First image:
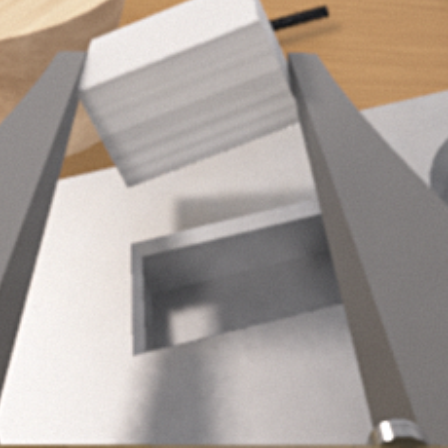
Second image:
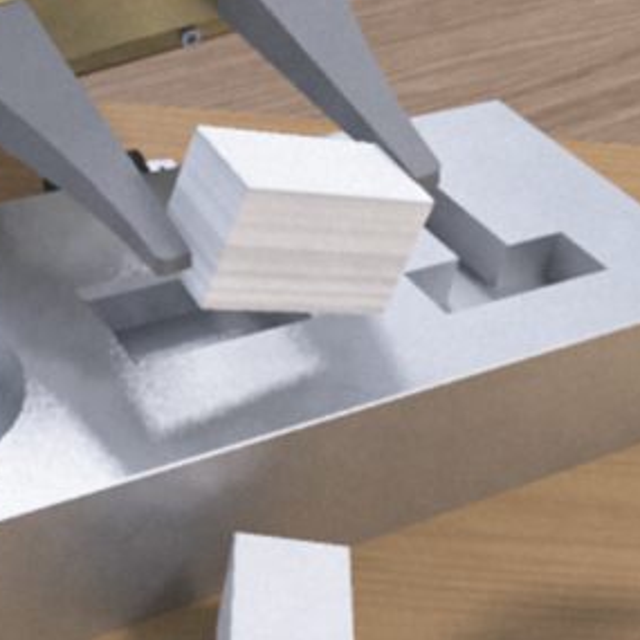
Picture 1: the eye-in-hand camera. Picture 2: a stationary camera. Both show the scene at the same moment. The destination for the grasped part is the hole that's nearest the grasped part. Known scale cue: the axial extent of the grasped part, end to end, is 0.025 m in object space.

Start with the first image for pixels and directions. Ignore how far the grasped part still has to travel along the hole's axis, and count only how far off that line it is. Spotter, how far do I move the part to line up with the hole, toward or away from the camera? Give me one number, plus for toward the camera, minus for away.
+19.5 mm
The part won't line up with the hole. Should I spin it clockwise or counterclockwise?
Spin it 6° counterclockwise.
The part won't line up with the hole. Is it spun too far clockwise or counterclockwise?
It's spun 6° too far clockwise.
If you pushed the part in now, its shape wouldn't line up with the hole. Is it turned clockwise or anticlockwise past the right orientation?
It's turned clockwise past it.
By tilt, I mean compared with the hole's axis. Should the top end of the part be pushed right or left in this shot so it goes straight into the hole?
Right.
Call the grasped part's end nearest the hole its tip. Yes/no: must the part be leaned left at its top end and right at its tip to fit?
no
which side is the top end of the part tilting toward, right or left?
left
